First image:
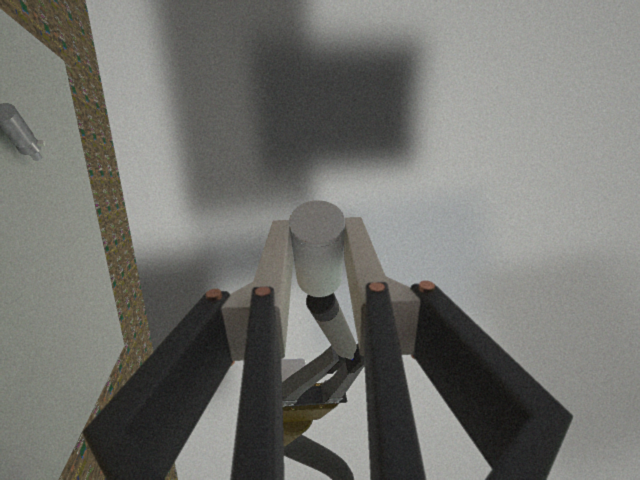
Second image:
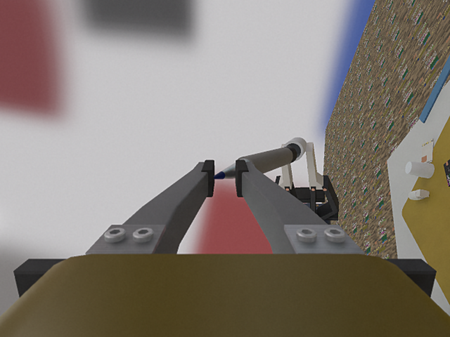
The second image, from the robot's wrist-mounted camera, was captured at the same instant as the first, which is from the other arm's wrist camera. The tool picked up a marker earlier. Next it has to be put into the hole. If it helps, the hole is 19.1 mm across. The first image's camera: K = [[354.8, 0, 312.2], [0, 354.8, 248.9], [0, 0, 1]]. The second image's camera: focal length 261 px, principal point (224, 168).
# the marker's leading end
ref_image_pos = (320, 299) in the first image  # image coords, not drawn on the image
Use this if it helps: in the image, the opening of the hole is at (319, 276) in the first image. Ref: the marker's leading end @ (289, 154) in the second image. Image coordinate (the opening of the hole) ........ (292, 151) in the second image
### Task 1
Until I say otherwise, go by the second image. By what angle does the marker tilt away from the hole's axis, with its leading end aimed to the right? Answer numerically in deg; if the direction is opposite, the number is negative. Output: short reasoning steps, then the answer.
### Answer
Leading end at (289, 154)
50 mm back along its center line: (270, 160)
If it were straight, that would be at (280, 163)
The difference has a component of 10.9 px to the left
At about 1.08 px/mm, that's 10.9 / 1.08 = 10.1 mm
Its back end leans asin(10.1 / 50) = 12° that way, so its leading end points to the right
Final answer: 12
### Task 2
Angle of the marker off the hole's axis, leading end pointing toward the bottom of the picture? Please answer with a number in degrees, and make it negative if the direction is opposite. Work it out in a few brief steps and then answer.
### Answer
Leading end at (289, 154)
50 mm back along its center line: (270, 160)
If it were straight, that would be at (280, 163)
The difference has a component of 1.5 px toward the top of the picture
At about 1.06 px/mm, that's 1.5 / 1.06 = 1.4 mm
Its back end leans asin(1.4 / 50) = 2° that way, so its leading end points toward the bottom of the picture
Final answer: 2
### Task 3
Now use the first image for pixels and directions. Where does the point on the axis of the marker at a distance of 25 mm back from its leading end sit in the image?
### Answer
(328, 314)
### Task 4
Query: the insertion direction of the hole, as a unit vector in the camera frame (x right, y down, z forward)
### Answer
[-0.04, -0.58, -0.81]
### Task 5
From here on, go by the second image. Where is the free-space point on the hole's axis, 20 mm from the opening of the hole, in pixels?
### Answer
(290, 153)
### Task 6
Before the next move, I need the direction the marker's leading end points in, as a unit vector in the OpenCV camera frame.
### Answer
[0.56, -0.15, 0.82]
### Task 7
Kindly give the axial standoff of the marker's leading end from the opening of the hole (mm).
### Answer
26.6
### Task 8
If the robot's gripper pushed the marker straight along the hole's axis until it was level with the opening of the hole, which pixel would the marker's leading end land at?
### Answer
(292, 151)
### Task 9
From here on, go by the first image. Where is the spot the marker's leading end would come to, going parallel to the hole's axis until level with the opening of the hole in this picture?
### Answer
(319, 276)
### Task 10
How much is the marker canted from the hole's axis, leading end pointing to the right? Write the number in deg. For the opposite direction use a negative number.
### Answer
-11
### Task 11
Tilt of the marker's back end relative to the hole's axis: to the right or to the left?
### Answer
right
